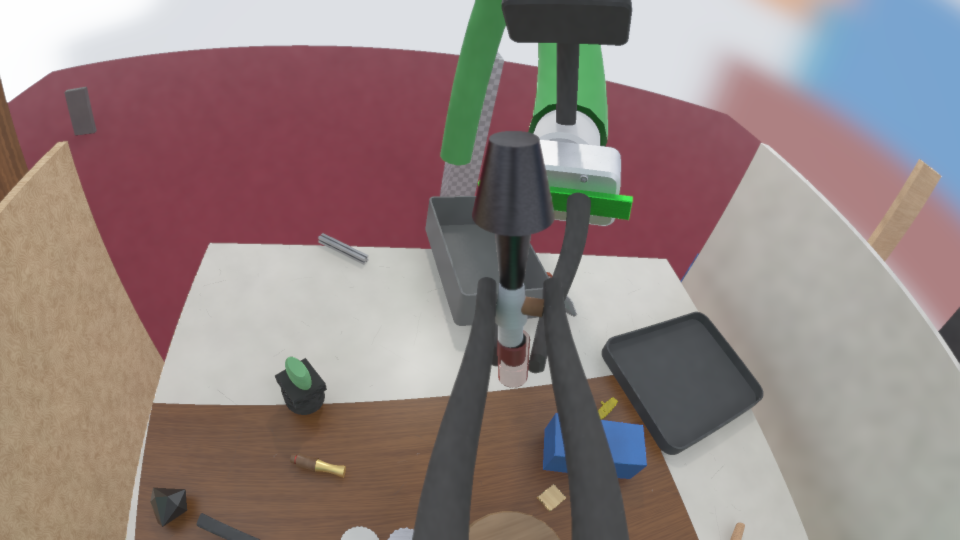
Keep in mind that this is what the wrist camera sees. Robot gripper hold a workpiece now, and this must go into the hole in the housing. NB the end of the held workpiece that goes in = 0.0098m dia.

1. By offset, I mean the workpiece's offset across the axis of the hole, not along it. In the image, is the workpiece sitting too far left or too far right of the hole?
Left
